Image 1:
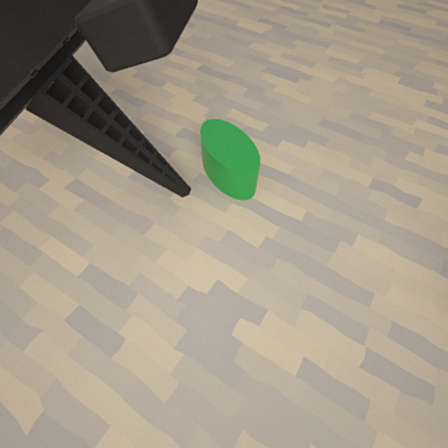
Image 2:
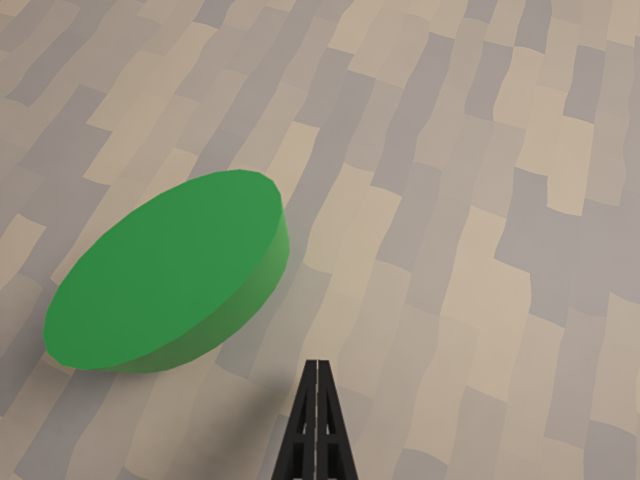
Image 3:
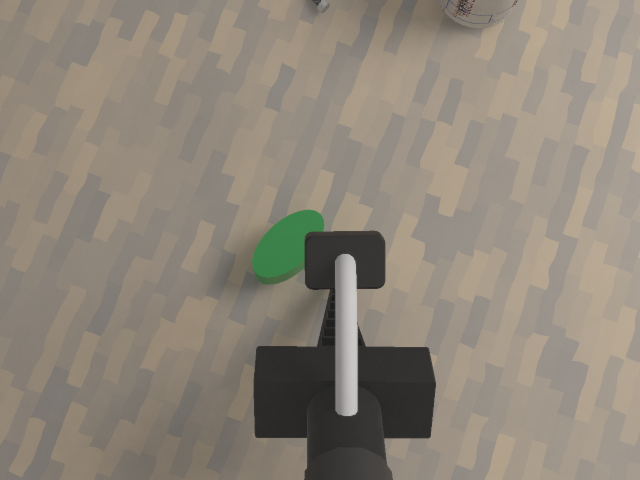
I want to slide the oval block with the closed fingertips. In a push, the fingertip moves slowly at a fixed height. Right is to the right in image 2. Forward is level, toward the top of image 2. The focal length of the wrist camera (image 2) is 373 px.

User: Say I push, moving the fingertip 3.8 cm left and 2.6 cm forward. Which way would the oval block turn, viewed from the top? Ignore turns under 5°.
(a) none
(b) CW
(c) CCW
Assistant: a

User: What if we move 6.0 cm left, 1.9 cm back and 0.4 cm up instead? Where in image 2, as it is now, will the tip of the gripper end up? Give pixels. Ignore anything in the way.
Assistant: [91, 445]

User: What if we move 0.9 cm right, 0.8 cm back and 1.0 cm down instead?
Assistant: [347, 398]
